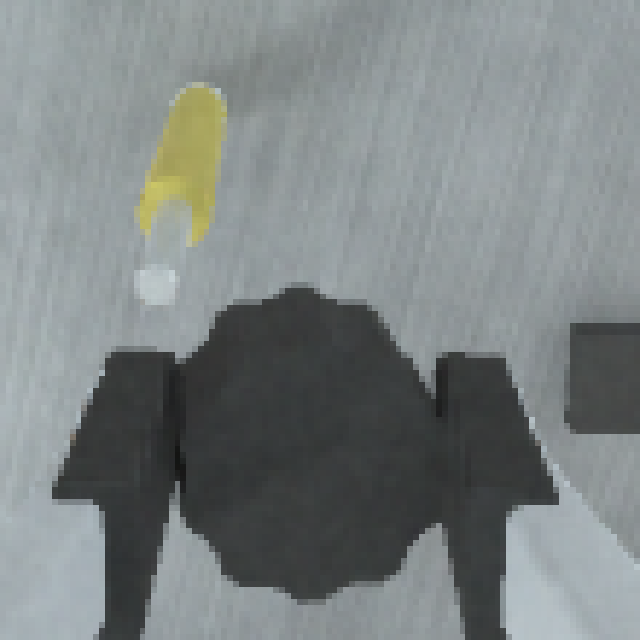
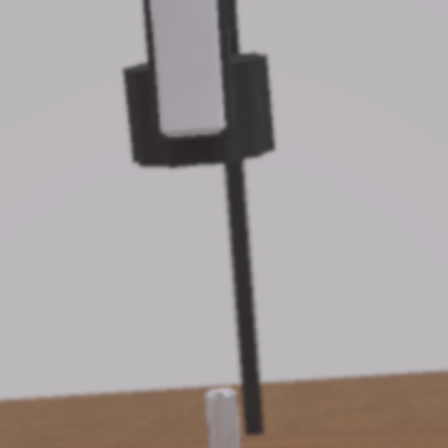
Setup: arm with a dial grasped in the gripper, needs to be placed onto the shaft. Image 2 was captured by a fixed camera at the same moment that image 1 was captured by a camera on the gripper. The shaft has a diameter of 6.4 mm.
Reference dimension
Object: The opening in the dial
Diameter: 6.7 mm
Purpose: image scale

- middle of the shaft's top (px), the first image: (156, 288)
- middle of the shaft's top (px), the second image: (220, 390)
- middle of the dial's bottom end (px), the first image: (295, 405)
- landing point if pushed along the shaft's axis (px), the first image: (287, 276)
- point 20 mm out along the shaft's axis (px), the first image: (144, 336)
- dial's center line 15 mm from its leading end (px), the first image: (313, 465)
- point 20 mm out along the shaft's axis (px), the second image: (212, 292)
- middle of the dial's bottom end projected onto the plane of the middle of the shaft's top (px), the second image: (224, 407)
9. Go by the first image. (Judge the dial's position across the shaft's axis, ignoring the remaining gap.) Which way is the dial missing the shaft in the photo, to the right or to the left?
It's missing it to the right.
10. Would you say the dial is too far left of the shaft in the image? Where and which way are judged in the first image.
No
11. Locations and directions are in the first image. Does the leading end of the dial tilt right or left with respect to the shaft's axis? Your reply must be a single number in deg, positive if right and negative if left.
-5.2
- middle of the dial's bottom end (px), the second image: (204, 155)
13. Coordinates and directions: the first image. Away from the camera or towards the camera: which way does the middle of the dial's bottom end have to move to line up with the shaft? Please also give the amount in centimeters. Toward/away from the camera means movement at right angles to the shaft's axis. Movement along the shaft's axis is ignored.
away, 0.35 cm
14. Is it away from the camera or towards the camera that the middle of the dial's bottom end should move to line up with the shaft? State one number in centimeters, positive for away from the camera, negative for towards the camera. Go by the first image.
+0.35
